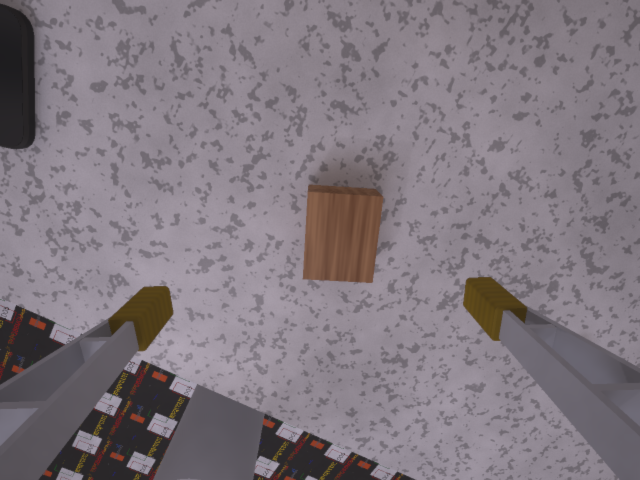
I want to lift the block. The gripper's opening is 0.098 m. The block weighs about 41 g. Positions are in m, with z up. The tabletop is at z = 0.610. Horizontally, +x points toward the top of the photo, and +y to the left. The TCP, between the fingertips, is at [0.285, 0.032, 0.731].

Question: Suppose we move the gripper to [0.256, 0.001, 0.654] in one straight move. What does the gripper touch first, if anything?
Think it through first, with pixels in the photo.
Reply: Path of the gripper's tip: [318, 296] to [371, 279]
Height above the table: 0.121 m to 0.044 m
Nothing is in the way.
Answer: Nothing

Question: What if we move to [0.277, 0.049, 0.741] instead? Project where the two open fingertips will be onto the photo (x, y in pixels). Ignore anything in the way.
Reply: [110, 338] and [420, 329]

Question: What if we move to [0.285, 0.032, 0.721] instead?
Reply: [183, 287] and [452, 279]
